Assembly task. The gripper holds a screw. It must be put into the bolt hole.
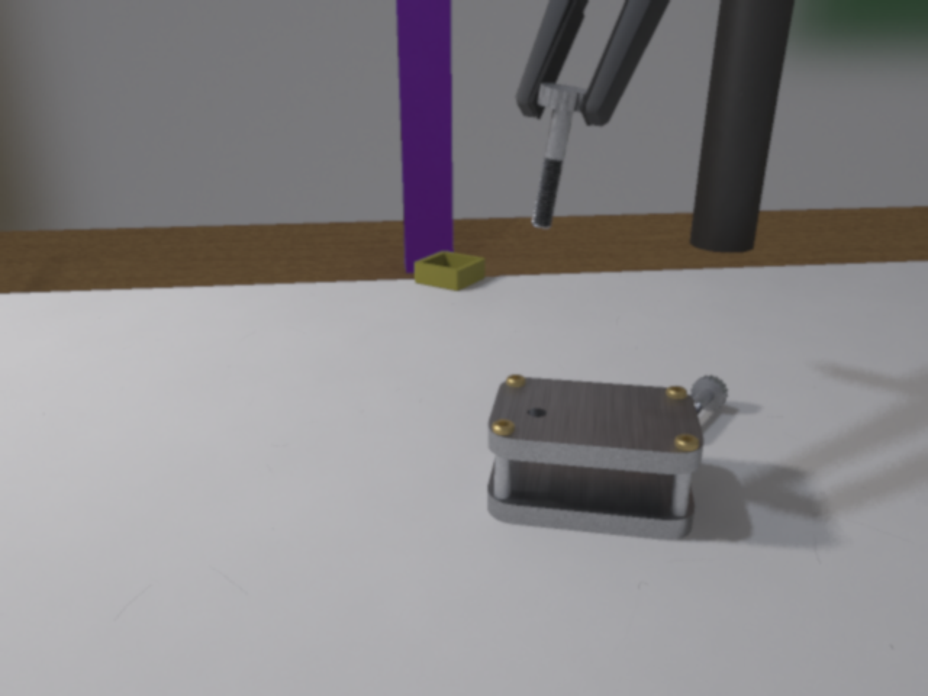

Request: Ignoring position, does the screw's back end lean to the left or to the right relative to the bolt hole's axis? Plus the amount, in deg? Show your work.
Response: Tip at (541, 225)
30 mm back along its center line: (561, 120)
If it were straight, that would be at (545, 118)
The difference has a component of 15.6 px to the right
At about 3.64 px/mm, that's 15.6 / 3.64 = 4.3 mm
Its back end leans asin(4.3 / 30) = 8° that way, so its tip points to the left
=> right, 8°

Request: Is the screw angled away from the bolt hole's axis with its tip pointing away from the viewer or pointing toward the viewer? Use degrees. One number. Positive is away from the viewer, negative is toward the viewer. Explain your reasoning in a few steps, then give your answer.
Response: If it were straight, the screw would be seen about 77° from end-on
It's seen about 73° from end-on
Its back end leans 77 - 73 = 4° toward the viewer, so its tip points away from the viewer
=> +4

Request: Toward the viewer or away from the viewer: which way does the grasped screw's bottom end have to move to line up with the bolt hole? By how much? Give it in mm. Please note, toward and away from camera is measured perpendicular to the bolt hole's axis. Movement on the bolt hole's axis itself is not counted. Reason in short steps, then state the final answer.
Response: Tip at (541, 225), bolt hole at (537, 412)
Gap along the axis ≈ 61.3 mm
Pushed straight in, it lands at (534, 410)
Its miss has a component of 1.5 px away from the viewer
Scale that way ≈ 1.42 px/mm
Offset = 1.5 / 1.42 = 1.1 mm
=> toward, 1.1 mm

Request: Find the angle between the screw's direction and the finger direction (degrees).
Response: 39°

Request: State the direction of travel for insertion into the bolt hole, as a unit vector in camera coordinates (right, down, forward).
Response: [0.00, 0.92, 0.38]

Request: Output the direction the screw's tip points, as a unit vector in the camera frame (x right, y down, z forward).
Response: [-0.13, 0.88, 0.45]

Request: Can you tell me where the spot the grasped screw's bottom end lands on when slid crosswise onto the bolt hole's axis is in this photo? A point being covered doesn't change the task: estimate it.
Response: (544, 226)
